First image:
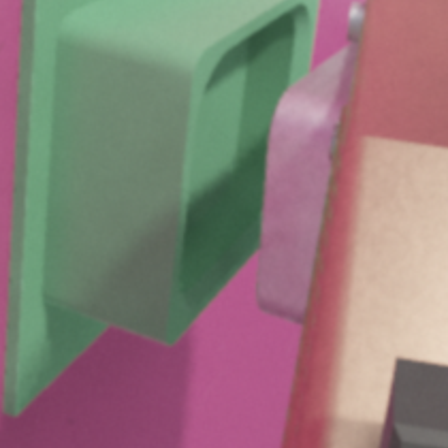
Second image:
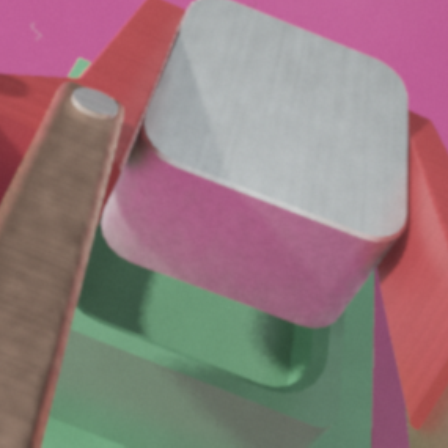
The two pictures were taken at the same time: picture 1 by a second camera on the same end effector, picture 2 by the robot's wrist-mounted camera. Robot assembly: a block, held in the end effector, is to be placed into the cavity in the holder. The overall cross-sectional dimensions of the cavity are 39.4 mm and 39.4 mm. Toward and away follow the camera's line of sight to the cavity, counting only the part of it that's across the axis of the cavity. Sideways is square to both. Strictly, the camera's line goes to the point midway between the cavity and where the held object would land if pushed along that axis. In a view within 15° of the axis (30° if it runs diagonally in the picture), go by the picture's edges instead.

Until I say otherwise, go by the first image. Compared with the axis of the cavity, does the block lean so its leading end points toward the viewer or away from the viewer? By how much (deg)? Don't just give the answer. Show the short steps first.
Leading end at [313, 168]
10 mm back along its center line: [371, 184]
If it were straight, that would be at [371, 186]
The difference has a component of 0.9 px toward the viewer
At about 1.39 px/mm, that's 0.9 / 1.39 = 0.6 mm
Its back end leans asin(0.6 / 10) = 3° that way, so its leading end points away from the viewer
Final answer: 3° away

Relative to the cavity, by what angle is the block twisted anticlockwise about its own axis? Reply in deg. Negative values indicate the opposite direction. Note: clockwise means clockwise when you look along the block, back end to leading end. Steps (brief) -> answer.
Across its leading end, its midline runs from [303, 267] to [323, 63]
Matched to the cavity, that would run from [303, 267] to [323, 63]
So it's rolled about 0°
Final answer: 0

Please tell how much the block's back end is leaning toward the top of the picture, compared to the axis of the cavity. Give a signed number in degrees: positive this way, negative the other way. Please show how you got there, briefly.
Leading end at [313, 168]
10 mm back along its center line: [371, 184]
If it were straight, that would be at [371, 186]
The difference has a component of 1.3 px toward the top of the picture
At about 6.45 px/mm, that's 1.3 / 6.45 = 0.2 mm
Its back end leans asin(0.2 / 10) = 1° that way, so its leading end points toward the bottom of the picture
Final answer: 1

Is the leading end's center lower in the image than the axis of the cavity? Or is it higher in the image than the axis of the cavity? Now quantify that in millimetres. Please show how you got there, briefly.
Leading end at [313, 168], cavity at [250, 149]
Gap along the axis ≈ 11.1 mm
Pushed straight in, it lands at [249, 149]
Its miss has a component of 0.4 px toward the bottom of the picture
Scale that way ≈ 6.24 px/mm
Offset = 0.4 / 6.24 = 0.1 mm
Final answer: 0.1 mm lower

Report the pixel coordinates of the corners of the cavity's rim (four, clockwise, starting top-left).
[206, 75], [310, 5], [282, 205], [180, 314]

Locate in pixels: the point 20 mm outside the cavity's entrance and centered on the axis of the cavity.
[365, 183]

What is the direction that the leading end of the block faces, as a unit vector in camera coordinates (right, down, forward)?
[-0.93, -0.20, 0.32]

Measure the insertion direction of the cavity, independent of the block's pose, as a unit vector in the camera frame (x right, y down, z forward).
[-0.94, -0.24, 0.26]

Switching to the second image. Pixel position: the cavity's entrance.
[213, 238]

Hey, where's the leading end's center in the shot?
[240, 194]

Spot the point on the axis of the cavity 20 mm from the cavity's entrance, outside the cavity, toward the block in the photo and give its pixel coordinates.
[263, 156]

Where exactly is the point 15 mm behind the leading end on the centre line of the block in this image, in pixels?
[274, 130]

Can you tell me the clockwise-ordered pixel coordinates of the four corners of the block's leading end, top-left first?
[162, 80], [353, 155], [337, 338], [92, 246]

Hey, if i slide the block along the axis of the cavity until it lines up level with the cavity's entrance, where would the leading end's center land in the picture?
[213, 238]

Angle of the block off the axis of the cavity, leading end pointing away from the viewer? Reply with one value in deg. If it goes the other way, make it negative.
3

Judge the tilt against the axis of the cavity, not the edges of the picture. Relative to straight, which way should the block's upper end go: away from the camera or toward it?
Its upper end should go away from the camera.
